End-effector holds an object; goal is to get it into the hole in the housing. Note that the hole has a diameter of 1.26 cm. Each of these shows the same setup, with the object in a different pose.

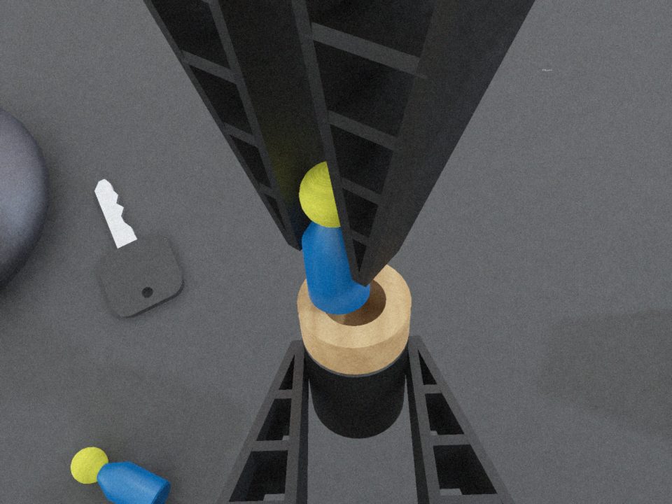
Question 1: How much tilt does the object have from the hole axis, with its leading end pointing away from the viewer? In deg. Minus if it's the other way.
0

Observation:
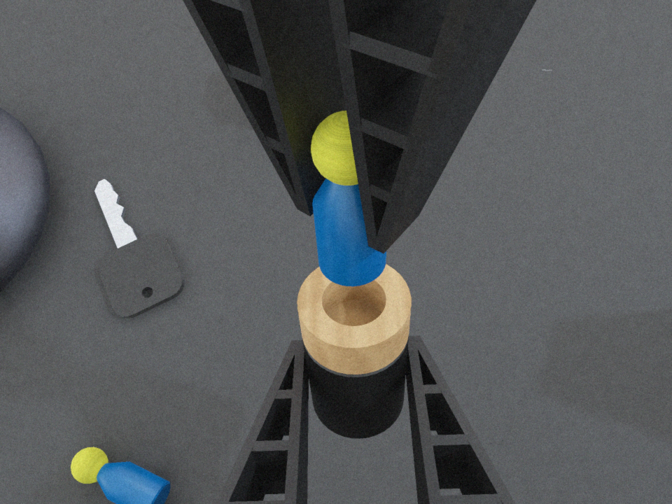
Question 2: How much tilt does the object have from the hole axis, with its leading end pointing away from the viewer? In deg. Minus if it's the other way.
0

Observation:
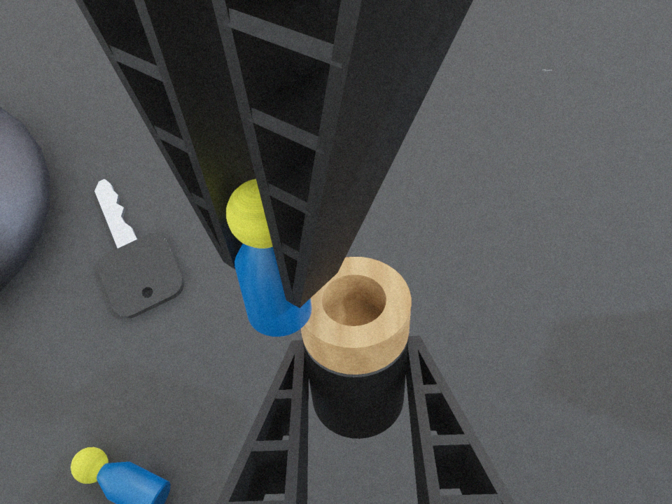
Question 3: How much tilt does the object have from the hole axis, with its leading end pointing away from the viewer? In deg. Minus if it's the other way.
0
